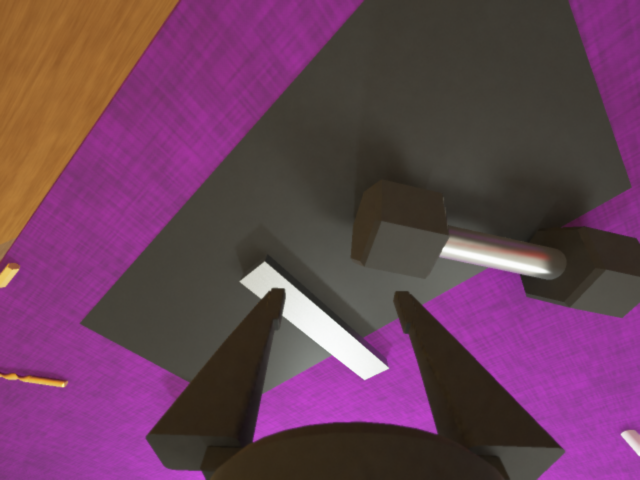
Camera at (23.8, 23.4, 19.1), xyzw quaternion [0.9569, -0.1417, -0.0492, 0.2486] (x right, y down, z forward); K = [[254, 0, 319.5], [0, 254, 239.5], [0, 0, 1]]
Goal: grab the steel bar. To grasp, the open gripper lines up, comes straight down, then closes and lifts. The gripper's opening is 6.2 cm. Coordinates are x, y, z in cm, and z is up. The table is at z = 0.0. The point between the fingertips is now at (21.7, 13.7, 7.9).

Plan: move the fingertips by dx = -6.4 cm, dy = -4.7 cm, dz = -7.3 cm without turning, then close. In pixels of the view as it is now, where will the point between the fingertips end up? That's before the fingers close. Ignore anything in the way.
(284, 293)

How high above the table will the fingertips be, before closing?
0.6 cm

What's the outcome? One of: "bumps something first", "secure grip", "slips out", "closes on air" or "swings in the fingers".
swings in the fingers

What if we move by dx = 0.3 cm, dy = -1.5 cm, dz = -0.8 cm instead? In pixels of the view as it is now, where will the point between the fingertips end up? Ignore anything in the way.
(350, 301)

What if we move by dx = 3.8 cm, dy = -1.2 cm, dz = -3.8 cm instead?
(394, 258)

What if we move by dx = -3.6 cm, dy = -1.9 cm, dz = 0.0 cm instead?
(292, 328)

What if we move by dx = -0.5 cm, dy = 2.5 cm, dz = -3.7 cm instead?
(320, 230)
